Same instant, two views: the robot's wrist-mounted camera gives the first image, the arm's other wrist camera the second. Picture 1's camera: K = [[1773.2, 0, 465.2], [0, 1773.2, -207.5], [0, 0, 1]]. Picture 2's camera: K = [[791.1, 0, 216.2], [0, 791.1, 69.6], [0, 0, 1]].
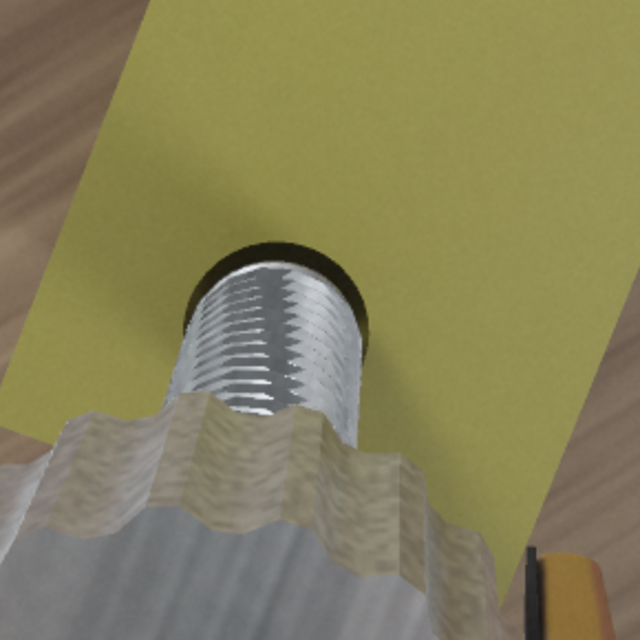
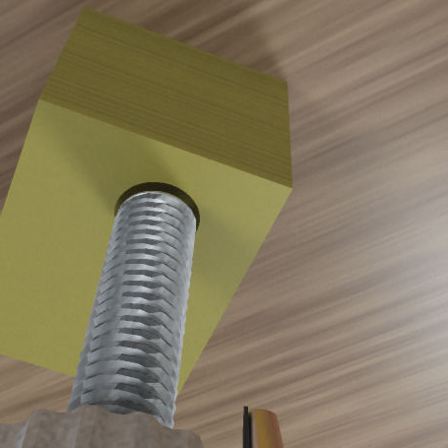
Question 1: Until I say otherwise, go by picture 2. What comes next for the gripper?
It's lined up and straight, so slide it straight in.
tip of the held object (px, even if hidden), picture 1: (274,342)
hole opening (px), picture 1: (276,332)
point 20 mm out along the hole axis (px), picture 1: (262,405)
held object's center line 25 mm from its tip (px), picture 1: (256,438)
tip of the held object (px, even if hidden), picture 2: (156,220)
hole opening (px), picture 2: (157,216)
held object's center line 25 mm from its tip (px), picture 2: (142,296)
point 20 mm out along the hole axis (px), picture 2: (146,274)
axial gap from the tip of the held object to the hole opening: 0.21 cm
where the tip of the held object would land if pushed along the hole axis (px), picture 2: (157,215)
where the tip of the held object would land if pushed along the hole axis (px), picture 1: (275,336)
